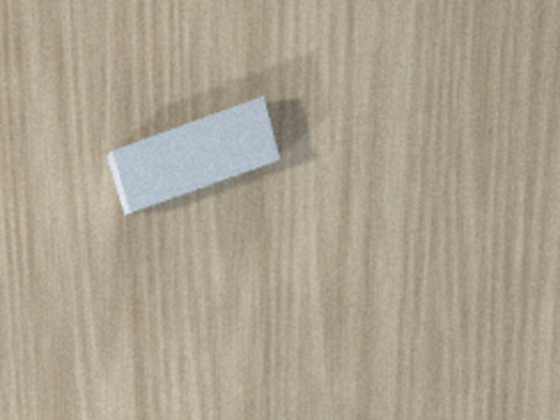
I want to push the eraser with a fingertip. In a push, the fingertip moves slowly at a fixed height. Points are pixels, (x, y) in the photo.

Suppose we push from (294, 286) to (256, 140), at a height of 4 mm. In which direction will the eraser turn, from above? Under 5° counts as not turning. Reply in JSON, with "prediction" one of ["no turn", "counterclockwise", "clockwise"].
{"prediction": "counterclockwise"}
